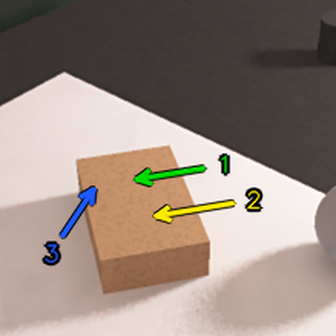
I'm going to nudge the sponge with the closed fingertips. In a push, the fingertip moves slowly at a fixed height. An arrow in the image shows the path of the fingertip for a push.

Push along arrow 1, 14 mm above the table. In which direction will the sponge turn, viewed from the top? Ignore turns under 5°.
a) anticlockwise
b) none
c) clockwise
a
